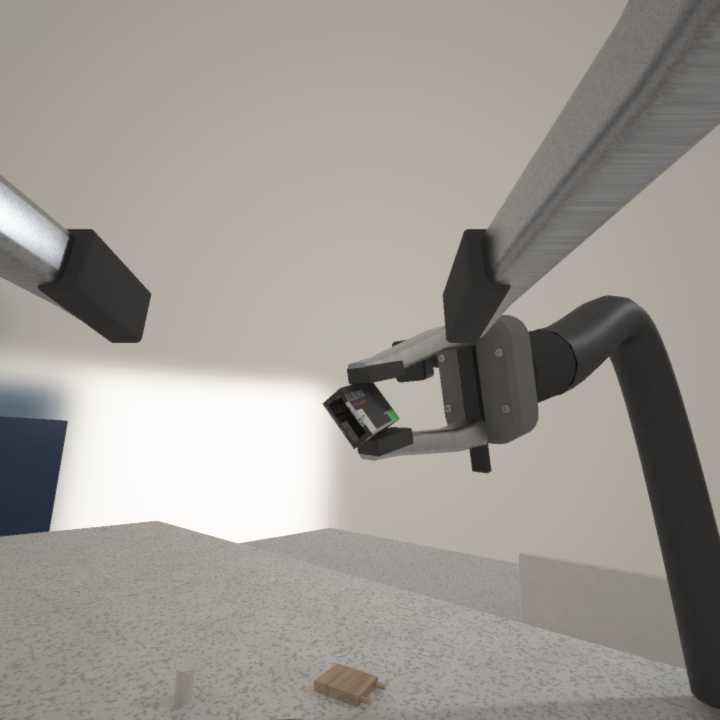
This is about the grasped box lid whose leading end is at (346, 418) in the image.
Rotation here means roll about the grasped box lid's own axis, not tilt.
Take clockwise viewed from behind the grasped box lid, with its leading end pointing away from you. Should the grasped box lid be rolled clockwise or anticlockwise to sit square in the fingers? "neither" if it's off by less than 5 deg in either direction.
anticlockwise
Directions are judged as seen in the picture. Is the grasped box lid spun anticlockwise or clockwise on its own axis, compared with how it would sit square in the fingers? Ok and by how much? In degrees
anticlockwise, 32 deg
